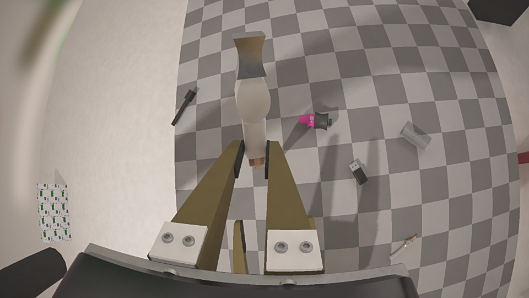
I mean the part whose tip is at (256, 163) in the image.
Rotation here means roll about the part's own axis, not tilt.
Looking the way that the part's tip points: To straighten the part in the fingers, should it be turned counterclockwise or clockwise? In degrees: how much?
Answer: clockwise, 13.7°
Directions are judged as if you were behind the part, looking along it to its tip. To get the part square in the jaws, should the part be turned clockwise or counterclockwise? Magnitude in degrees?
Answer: clockwise, 13.7°
